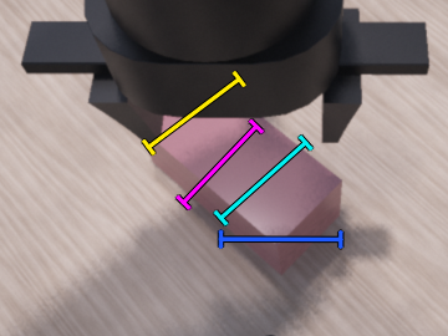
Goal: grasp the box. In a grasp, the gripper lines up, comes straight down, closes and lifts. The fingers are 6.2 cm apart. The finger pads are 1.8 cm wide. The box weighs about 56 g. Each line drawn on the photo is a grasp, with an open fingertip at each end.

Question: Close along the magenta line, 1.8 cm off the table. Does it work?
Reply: Yes.
